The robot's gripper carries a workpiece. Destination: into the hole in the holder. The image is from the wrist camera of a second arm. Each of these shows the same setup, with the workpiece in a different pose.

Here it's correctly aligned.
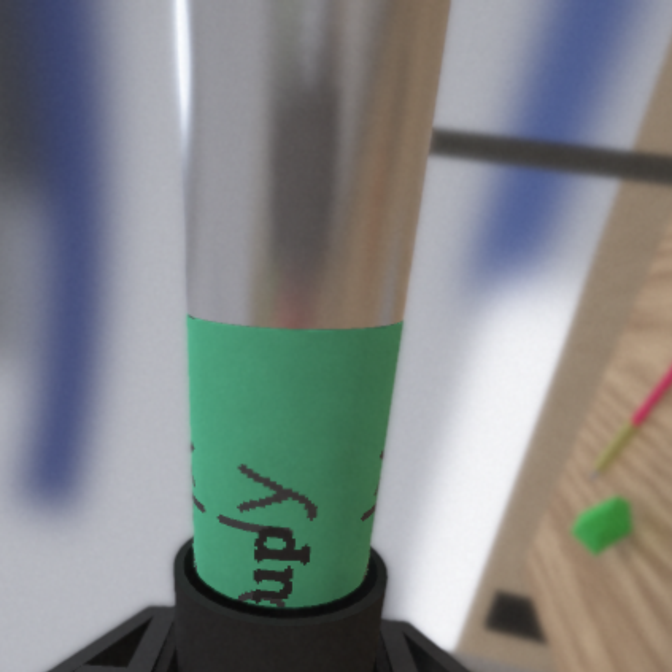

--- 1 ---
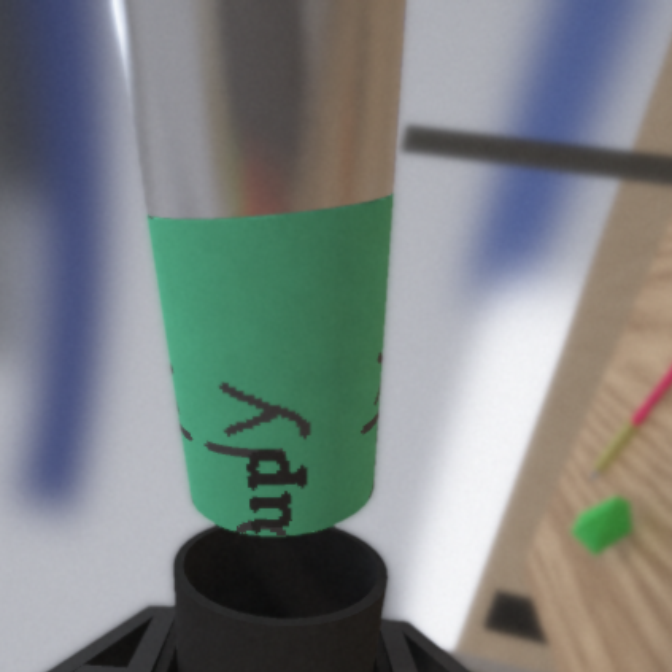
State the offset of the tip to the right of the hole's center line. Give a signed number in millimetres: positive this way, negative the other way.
-0.3
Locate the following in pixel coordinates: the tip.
[281, 487]

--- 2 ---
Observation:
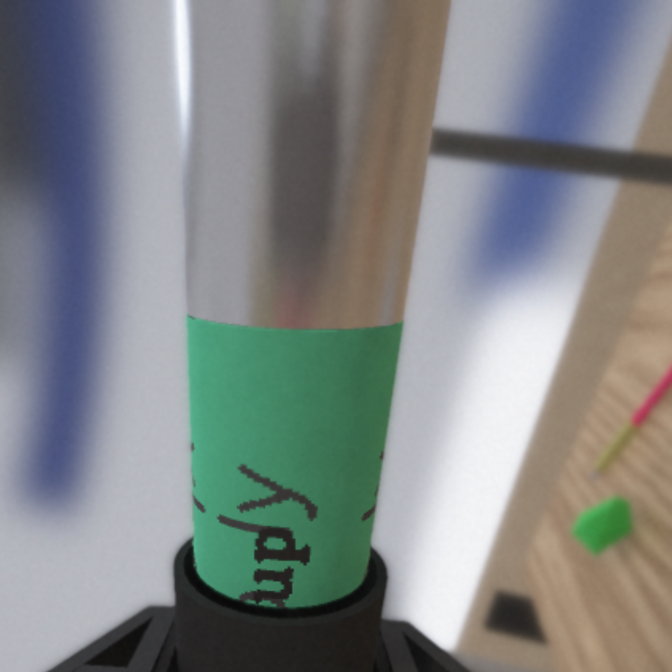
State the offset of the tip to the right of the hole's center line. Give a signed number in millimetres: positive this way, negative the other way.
0.0
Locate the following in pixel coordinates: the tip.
[280, 561]

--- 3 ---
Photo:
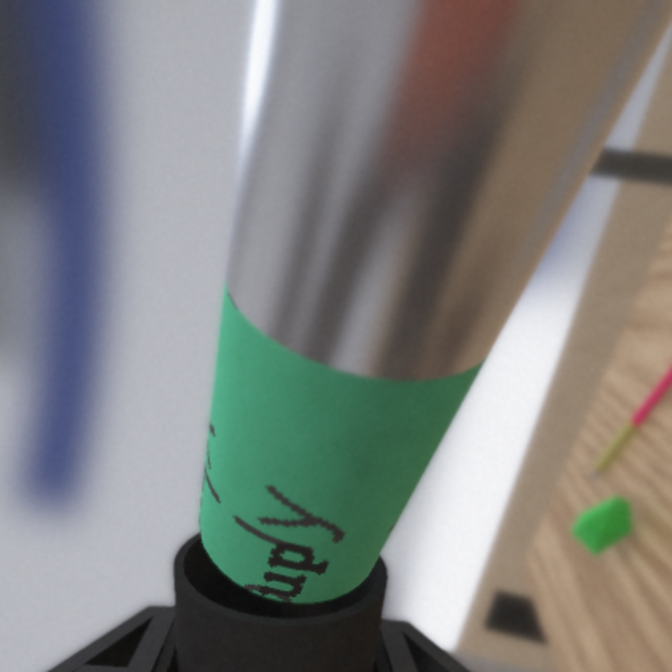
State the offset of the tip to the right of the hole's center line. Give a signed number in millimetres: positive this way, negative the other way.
0.8
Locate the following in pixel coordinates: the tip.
[289, 527]

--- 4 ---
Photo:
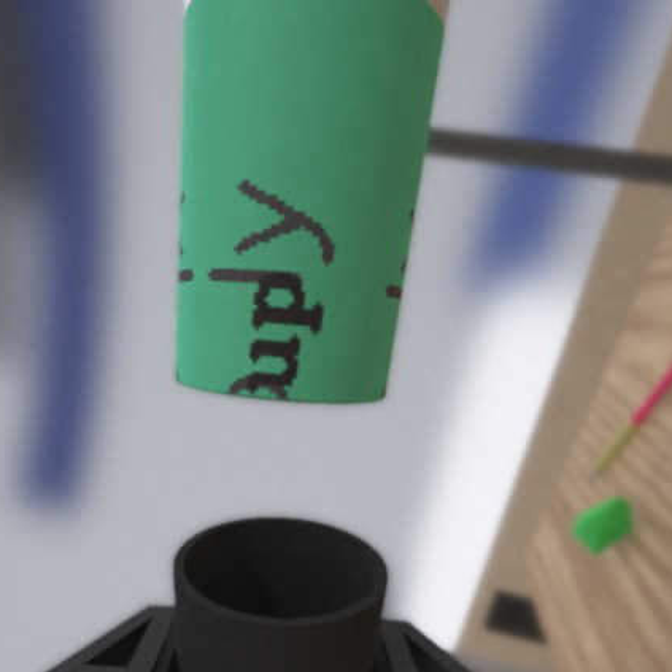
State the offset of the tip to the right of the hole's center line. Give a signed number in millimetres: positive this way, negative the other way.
-1.0
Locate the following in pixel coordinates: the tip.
[279, 391]

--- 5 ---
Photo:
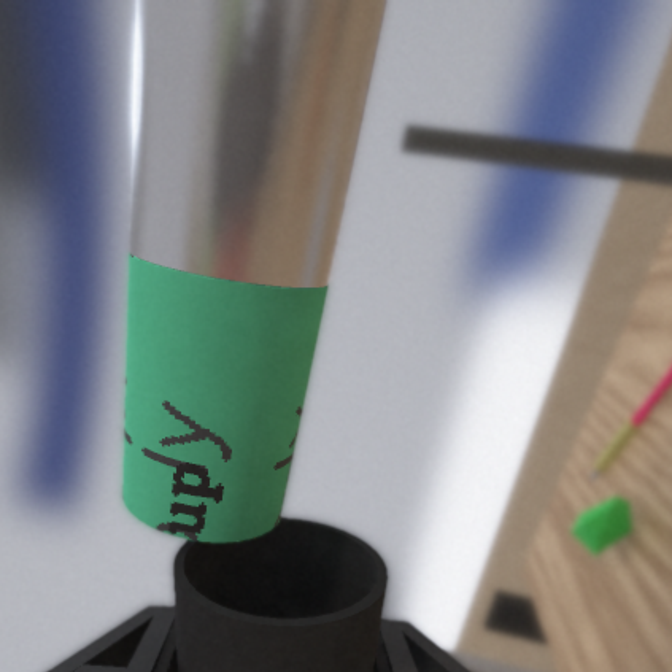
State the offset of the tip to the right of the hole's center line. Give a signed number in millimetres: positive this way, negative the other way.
-9.9
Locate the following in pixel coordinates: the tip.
[203, 502]
